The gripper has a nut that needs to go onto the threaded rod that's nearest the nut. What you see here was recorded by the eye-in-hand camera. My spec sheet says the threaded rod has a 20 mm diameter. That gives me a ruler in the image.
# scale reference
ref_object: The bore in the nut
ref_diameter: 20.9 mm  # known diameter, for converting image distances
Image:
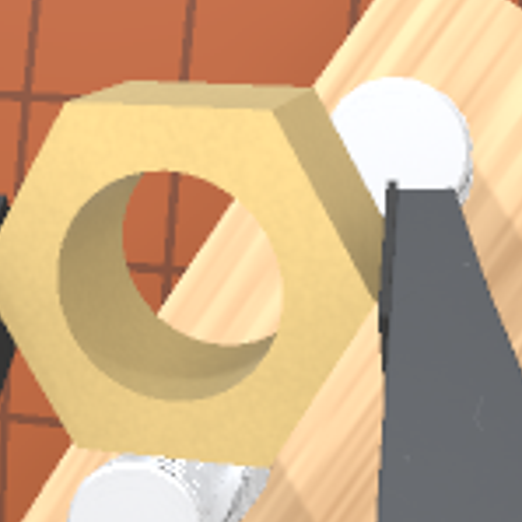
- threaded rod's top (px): (395, 151)
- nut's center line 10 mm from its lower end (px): (190, 268)
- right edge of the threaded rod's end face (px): (465, 151)
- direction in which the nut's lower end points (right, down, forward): [0.13, -0.28, 0.95]
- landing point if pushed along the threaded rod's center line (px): (279, 243)
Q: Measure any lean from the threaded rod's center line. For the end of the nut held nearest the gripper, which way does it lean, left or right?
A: left
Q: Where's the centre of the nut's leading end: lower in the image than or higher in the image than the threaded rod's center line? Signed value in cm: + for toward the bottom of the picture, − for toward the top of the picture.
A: 1.17
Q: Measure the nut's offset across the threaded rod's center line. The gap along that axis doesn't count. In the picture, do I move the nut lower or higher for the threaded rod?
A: Move it higher in the picture.
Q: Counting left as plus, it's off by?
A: 15.0 mm
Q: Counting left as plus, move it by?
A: -15.0 mm
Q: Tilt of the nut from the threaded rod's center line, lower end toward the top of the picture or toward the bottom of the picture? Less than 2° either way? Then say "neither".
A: up
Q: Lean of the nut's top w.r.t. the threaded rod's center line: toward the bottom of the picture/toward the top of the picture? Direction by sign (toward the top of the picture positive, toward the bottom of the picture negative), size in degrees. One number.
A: -13
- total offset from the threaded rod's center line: 1.90 cm
